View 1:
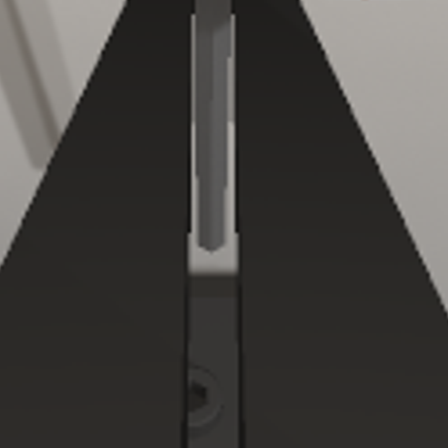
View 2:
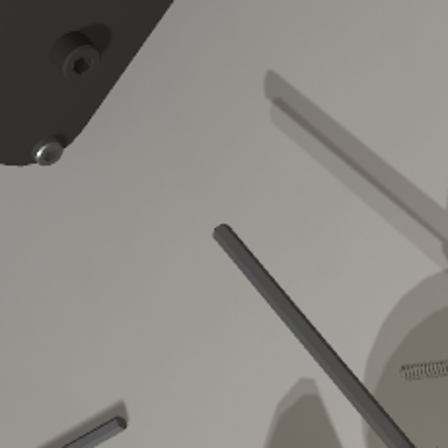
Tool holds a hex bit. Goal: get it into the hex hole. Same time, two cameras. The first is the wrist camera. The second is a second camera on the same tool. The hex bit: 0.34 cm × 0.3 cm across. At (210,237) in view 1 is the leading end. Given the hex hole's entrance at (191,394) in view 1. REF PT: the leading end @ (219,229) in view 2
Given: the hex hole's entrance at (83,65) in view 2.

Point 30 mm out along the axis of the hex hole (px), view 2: (187,178)
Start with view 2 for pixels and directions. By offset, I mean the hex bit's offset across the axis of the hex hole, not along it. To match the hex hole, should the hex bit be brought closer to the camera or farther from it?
Closer
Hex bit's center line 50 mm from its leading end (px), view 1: (212,22)
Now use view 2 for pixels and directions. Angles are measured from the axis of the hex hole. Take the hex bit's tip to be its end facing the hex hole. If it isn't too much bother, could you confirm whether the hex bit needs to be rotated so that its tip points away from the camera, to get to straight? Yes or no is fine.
No
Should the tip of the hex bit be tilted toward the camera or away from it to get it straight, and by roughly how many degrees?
Toward the camera, 5°
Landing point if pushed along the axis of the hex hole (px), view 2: (80,77)
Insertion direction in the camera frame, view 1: [0.00, 0.62, 0.78]
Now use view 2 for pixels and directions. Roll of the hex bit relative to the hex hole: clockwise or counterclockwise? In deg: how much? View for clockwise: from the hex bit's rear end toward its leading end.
Hard to tell from this view: somewhere between 26° clockwise and 5° counterclockwise. I'd look again from closer, or from another side.
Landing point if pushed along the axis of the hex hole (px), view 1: (211,385)
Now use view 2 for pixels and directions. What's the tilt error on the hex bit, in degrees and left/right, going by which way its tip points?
2° right
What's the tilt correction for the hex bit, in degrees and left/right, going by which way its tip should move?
2° left
